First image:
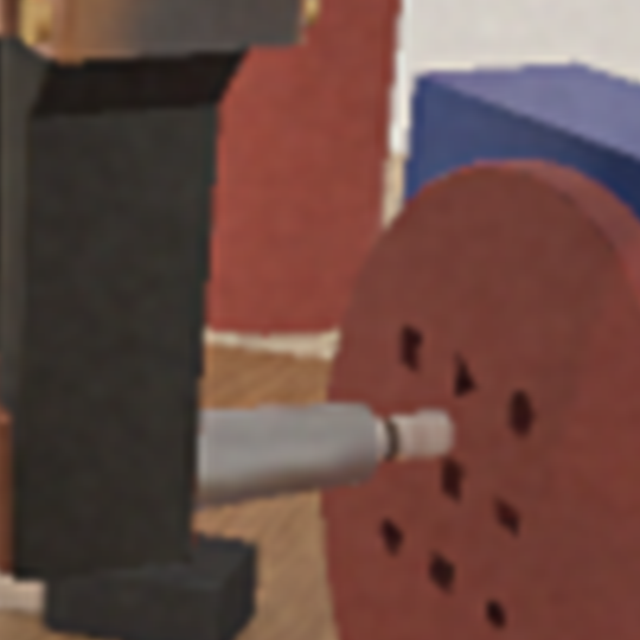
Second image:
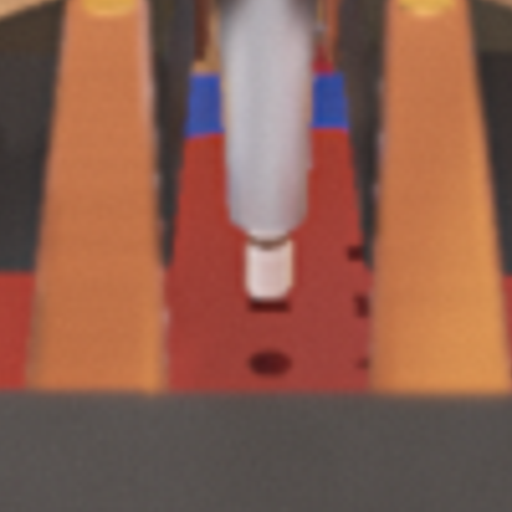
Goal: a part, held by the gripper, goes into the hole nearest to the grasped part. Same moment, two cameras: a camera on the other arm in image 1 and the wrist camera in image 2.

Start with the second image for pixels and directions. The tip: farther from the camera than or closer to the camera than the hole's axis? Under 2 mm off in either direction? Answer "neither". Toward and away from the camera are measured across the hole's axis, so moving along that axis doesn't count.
neither
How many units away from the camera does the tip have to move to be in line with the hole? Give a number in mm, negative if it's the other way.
-1.2
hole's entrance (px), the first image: [520, 414]
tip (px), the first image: [442, 433]
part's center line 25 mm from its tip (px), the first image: [254, 454]
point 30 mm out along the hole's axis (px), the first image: [298, 439]
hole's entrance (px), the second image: [270, 363]
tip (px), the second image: [267, 287]
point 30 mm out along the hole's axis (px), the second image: [269, 160]
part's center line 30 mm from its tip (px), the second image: [267, 77]
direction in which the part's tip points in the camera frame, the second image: [0.01, 0.95, 0.31]
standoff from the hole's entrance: 10.8 mm
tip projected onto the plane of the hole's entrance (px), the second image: [268, 358]
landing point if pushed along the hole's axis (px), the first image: [520, 424]
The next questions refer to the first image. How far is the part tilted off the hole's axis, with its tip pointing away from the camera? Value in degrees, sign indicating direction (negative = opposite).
0
